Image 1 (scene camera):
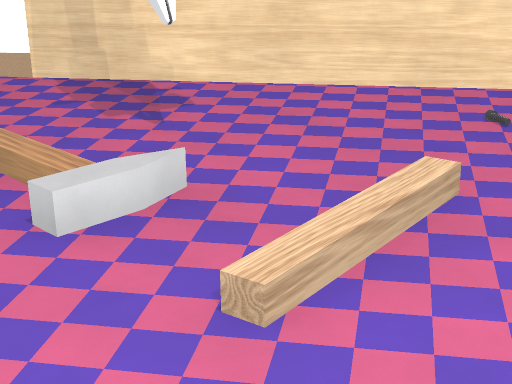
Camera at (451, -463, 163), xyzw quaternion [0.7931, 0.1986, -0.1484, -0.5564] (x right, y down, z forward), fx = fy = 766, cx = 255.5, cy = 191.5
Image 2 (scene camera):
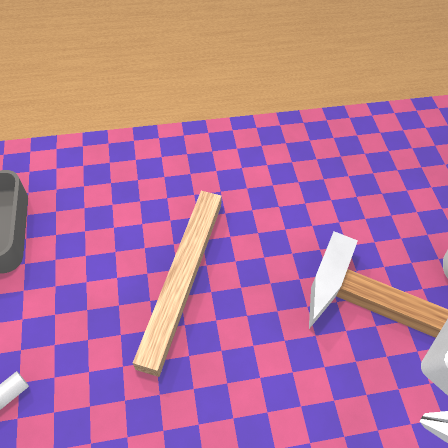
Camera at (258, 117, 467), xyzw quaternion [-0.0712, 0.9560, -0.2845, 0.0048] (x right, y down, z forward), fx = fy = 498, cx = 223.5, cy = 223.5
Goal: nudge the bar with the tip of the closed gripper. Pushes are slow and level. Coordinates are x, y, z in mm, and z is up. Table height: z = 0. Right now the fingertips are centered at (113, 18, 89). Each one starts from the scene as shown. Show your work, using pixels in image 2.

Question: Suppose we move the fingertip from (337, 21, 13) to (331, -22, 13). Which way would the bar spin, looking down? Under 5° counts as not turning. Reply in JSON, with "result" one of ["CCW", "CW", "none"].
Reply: Center of mass: (182, 275)
Path: (133, 403) to (150, 356)
The line of the push goes through the center of mass.
That leaves almost no lever to turn it.
Answer: {"result": "none"}

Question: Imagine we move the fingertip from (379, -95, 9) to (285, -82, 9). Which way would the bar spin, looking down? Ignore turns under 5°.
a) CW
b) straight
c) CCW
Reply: Center of mass: (182, 275)
Path: (120, 280) to (209, 305)
Looking along the push, its line passes 24 mm right of the center of mass.
Pushing on the right turns it counterclockwise.
Answer: c
